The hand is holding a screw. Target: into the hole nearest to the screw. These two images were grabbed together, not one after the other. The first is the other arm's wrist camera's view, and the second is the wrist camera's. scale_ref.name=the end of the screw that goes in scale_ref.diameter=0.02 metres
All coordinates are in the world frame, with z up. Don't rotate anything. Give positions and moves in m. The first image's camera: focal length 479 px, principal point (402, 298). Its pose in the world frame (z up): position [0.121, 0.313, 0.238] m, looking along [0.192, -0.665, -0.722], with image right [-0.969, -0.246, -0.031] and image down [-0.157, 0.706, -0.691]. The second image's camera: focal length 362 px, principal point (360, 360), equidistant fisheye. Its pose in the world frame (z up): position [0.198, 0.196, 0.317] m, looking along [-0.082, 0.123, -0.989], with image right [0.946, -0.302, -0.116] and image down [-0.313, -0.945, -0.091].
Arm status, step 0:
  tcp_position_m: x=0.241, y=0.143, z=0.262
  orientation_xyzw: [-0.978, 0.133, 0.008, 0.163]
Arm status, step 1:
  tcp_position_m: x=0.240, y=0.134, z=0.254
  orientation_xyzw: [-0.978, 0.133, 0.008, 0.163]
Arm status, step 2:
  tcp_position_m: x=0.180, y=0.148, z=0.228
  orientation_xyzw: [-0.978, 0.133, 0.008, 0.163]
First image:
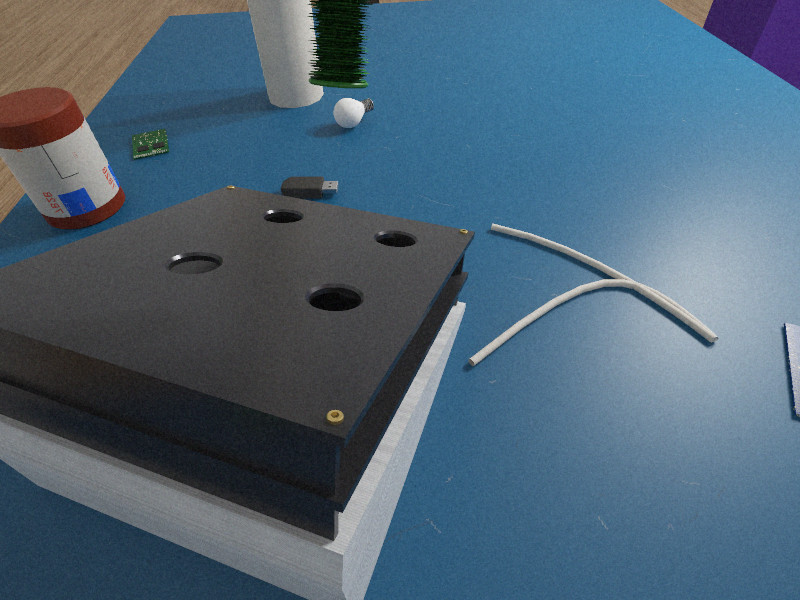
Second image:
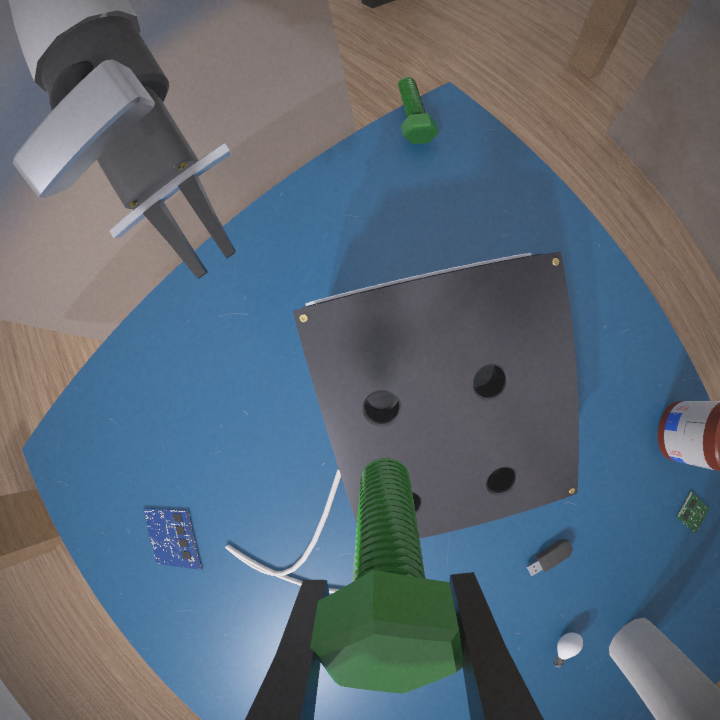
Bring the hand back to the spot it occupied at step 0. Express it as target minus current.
x=0.061, y=-0.005, z=0.034
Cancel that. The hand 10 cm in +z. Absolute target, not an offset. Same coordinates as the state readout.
x=0.180, y=0.148, z=0.328
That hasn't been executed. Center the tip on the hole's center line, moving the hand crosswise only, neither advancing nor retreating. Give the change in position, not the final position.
x=0.000, y=0.000, z=0.000
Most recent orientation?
[-0.978, 0.133, 0.008, 0.163]
